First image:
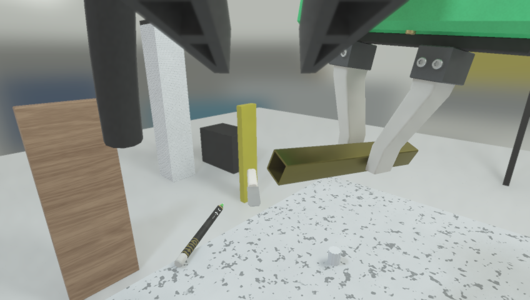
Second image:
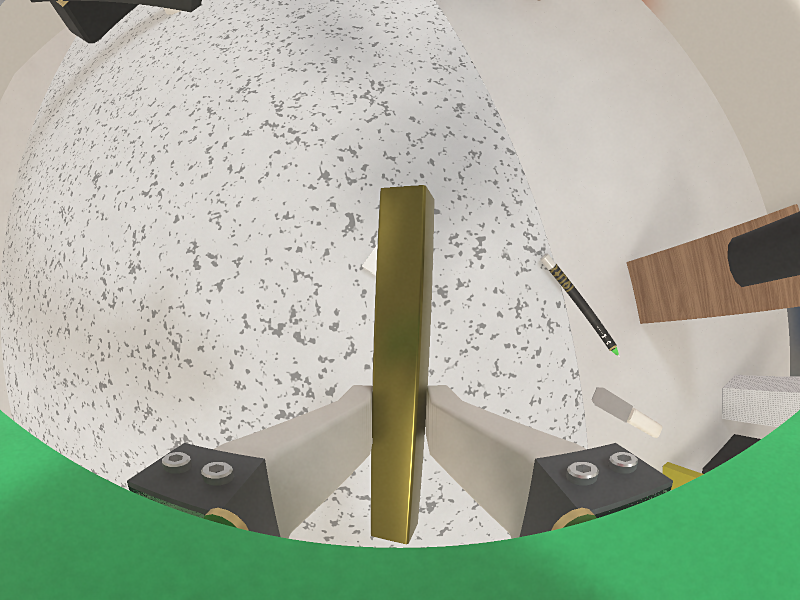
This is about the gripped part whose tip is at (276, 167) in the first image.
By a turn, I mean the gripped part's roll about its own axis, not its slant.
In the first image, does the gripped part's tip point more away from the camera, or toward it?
toward
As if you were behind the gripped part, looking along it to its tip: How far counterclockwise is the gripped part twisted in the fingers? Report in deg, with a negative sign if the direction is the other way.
+17.3
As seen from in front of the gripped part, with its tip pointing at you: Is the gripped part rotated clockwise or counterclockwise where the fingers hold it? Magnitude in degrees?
17.3° clockwise
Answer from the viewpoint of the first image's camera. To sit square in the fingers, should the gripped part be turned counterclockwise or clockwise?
counterclockwise
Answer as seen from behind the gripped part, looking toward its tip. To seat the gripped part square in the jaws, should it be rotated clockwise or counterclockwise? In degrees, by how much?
17.3° clockwise
